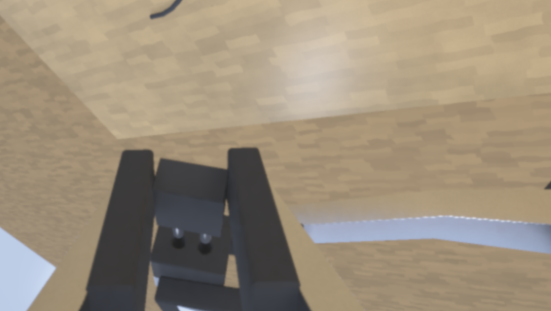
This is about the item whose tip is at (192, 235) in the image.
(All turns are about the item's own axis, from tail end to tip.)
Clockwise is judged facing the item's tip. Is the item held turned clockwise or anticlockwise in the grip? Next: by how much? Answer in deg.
Anticlockwise, 12.5°
